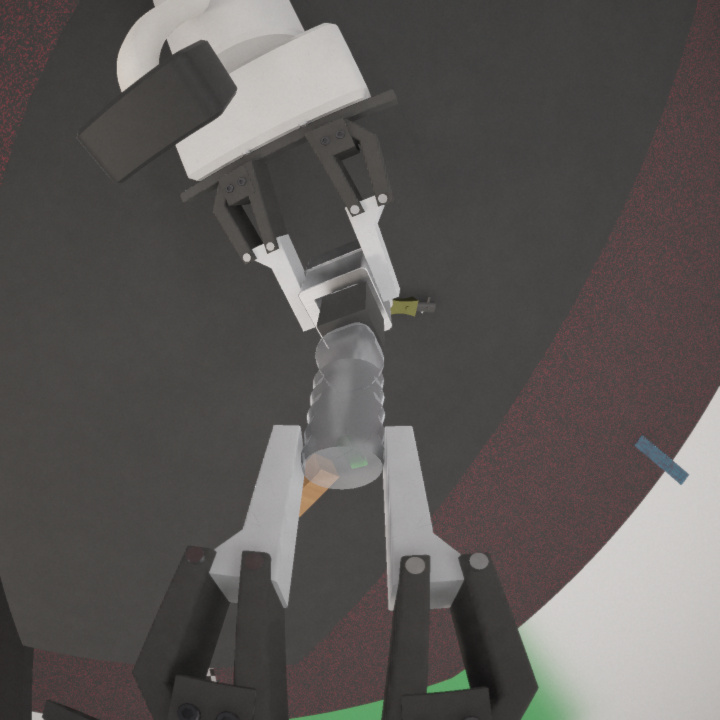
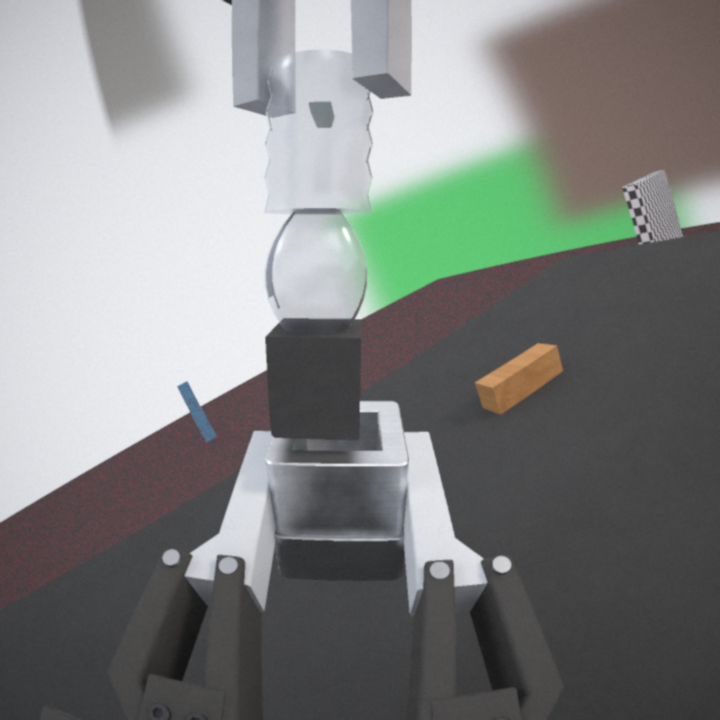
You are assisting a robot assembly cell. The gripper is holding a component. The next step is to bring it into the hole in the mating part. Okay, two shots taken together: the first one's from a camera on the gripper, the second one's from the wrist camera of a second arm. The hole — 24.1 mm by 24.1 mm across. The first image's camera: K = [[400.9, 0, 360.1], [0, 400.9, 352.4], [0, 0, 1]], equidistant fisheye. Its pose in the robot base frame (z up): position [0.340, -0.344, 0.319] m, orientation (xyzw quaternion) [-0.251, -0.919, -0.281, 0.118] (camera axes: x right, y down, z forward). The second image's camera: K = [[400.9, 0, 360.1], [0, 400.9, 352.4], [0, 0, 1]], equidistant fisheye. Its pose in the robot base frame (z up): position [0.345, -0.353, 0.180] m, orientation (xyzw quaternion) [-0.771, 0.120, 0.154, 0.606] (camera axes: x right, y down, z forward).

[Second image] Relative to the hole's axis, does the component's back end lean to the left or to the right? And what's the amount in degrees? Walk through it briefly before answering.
Tip at (319, 421)
50 mm back along its center line: (317, 246)
If it were straight, that would be at (313, 246)
The difference has a component of 3.7 px to the right
At about 3.84 px/mm, that's 3.7 / 3.84 = 1.0 mm
Its back end leans asin(1.0 / 50) = 1° that way, so its tip points to the left
Answer: 1° right
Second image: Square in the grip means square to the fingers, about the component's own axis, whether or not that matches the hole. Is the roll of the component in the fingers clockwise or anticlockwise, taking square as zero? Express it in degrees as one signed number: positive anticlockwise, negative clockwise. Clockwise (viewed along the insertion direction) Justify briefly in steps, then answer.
Across its tip, its midline runs from (281, 420) to (357, 422)
Square in the fingers, that would run from (287, 413) to (354, 428)
So it's rolled about 23° anticlockwise
Answer: 23
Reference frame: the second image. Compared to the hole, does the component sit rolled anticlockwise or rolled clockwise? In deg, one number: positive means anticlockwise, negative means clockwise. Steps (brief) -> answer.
Across its tip, its midline runs from (281, 420) to (357, 422)
Matched to the hole, that would run from (281, 420) to (357, 422)
So it's rolled about 0°
Answer: 0
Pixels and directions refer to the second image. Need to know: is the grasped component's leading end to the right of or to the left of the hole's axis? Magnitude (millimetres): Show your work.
Tip at (319, 421), hole at (339, 428)
Gap along the axis ≈ 3.6 mm
Pushed straight in, it lands at (319, 431)
Its miss has a component of 19.7 px to the left
Scale that way ≈ 3.33 px/mm
Offset = 19.7 / 3.33 = 5.9 mm
Answer: 5.9 mm left
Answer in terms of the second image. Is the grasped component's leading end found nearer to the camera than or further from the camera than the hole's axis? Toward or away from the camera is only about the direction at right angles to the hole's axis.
Nearer
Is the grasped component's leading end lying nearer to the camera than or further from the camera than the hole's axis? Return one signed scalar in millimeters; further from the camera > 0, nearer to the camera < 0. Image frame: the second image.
-1.6
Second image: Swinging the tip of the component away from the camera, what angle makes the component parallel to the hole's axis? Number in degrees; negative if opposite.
3
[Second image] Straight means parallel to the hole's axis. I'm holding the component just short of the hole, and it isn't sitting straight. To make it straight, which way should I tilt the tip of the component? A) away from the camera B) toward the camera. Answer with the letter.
A
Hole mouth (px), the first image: (345, 311)
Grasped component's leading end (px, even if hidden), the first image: (353, 307)
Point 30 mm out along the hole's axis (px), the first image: (341, 341)
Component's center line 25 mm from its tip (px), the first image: (351, 334)
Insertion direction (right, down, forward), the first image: [0.03, -0.56, 0.83]
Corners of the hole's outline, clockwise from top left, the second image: (304, 410), (377, 410), (381, 449), (294, 449)
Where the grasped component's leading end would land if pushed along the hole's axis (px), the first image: (354, 304)
